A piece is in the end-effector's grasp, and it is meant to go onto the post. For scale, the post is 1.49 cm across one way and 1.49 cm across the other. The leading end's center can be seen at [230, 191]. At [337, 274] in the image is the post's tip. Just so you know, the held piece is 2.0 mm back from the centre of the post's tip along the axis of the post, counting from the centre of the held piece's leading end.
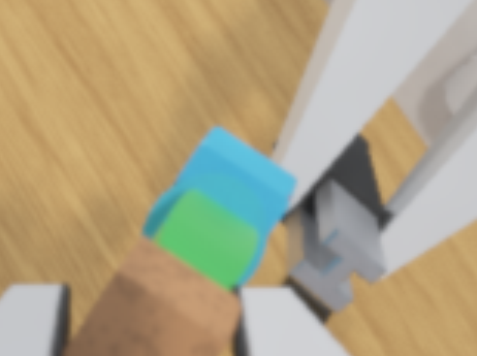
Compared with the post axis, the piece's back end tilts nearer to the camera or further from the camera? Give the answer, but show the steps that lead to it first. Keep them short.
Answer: Leading end at [230, 191]
50 mm back along its center line: [181, 279]
If it were straight, that would be at [219, 314]
The difference has a component of 33.0 px nearer to the camera
At about 5.51 px/mm, that's 33.0 / 5.51 = 6.0 mm
Its back end leans asin(6.0 / 50) = 7° that way, so its leading end points further from the camera
Final answer: nearer

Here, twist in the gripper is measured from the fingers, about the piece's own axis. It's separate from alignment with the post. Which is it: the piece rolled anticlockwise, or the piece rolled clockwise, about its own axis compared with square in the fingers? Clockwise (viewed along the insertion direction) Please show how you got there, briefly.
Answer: Across its leading end, its midline runs from [188, 163] to [272, 218]
Square in the fingers, that would run from [181, 187] to [280, 195]
So it's rolled about 30° clockwise
Final answer: clockwise

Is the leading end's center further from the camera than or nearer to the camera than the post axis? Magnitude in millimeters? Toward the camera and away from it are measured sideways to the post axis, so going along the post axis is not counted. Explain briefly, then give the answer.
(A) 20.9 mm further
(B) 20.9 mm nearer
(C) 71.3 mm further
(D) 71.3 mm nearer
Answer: Leading end at [230, 191], post at [337, 274]
Gap along the axis ≈ 2.0 mm
Pushed straight on, it lands at [230, 187]
Its miss has a component of 90.1 px nearer to the camera
Scale that way ≈ 4.31 px/mm
Offset = 90.1 / 4.31 = 20.9 mm
Final answer: B

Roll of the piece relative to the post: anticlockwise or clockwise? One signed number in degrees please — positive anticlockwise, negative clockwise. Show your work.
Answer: Across its leading end, its midline runs from [188, 163] to [272, 218]
Matched to the post, that would run from [194, 157] to [266, 225]
So it's rolled about 10° anticlockwise
Final answer: 10

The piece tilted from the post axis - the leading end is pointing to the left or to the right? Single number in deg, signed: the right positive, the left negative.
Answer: 7

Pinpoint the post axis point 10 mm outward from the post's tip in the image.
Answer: [340, 297]
